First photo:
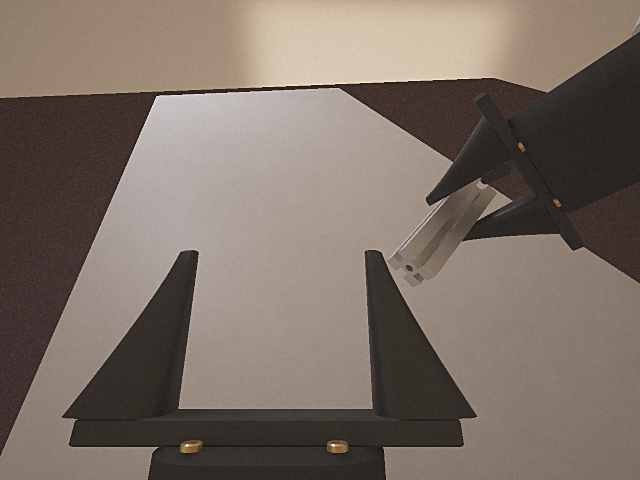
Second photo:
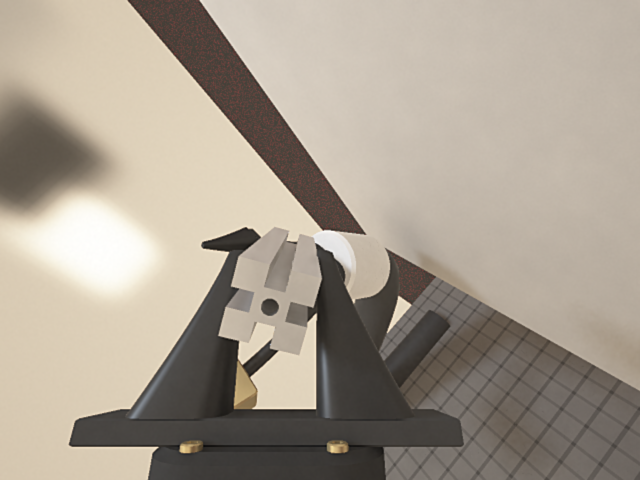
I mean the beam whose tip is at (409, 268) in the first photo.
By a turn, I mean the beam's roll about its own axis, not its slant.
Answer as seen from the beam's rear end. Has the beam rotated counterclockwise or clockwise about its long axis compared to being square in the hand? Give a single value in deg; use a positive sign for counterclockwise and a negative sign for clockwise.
-16
